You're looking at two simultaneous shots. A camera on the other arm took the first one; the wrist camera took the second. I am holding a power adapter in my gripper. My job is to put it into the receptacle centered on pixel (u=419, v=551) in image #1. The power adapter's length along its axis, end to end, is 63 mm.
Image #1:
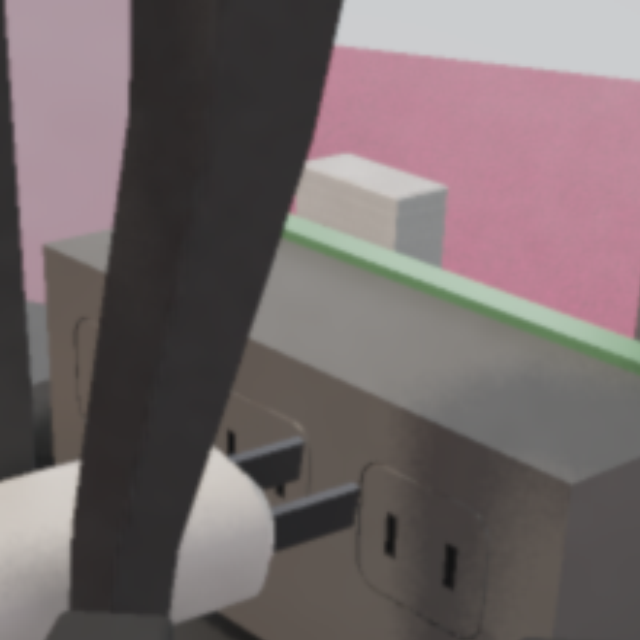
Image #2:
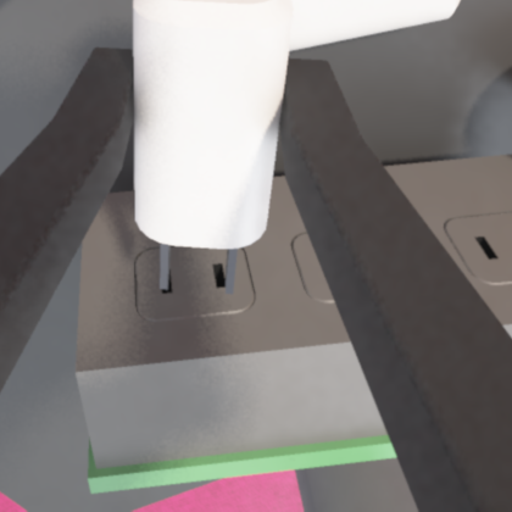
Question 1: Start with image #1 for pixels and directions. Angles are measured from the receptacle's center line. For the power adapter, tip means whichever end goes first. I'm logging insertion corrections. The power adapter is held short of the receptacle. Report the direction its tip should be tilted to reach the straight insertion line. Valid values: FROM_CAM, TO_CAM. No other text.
FROM_CAM
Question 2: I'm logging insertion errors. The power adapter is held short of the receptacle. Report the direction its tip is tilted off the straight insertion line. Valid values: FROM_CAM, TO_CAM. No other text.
TO_CAM
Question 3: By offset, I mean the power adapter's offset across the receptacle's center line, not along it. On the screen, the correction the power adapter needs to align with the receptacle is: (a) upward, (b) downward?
(b) downward
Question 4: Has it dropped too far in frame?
No
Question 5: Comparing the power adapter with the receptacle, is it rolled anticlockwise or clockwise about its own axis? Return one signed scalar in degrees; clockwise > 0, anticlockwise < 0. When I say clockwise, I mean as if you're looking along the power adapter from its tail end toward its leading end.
9
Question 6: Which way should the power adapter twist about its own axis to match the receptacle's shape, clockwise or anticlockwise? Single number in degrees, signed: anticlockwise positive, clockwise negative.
9
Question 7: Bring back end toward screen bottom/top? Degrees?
Toward screen bottom, 2°
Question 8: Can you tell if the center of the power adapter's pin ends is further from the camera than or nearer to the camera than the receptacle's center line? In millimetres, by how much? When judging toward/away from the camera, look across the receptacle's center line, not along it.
nearer, 10 mm
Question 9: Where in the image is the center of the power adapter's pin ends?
(328, 480)
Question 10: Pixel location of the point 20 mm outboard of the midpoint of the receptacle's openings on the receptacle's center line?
(319, 591)
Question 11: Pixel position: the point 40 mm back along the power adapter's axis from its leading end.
(73, 559)
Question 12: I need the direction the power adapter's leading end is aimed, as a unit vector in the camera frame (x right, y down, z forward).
[0.82, -0.30, 0.49]
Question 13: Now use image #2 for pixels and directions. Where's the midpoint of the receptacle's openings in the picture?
(192, 278)
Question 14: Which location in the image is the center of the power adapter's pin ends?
(196, 280)
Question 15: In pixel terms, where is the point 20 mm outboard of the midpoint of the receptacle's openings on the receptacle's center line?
(189, 216)
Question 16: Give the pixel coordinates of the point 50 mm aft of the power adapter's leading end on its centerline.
(209, 60)
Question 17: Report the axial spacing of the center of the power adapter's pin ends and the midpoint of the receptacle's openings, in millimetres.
20 mm
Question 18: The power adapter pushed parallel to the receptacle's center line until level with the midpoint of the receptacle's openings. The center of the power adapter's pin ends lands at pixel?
(200, 342)
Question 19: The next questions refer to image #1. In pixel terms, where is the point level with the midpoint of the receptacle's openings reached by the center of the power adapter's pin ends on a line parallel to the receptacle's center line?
(429, 444)
